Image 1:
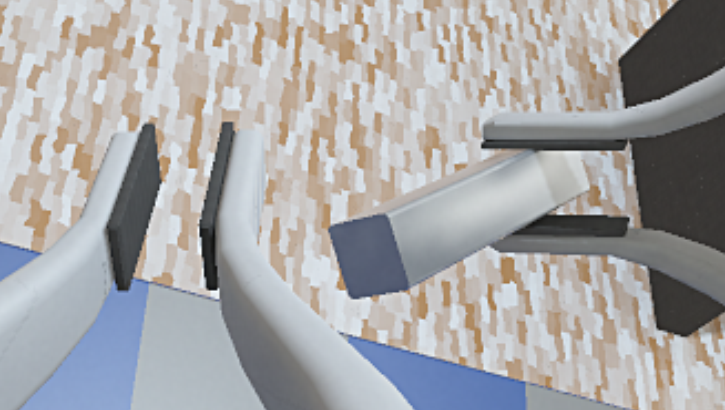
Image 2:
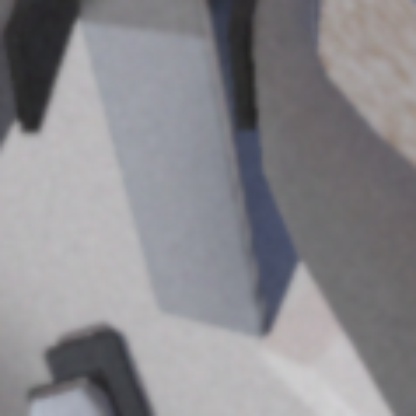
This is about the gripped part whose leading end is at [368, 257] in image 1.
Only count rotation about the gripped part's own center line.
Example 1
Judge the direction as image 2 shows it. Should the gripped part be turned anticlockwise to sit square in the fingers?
yes
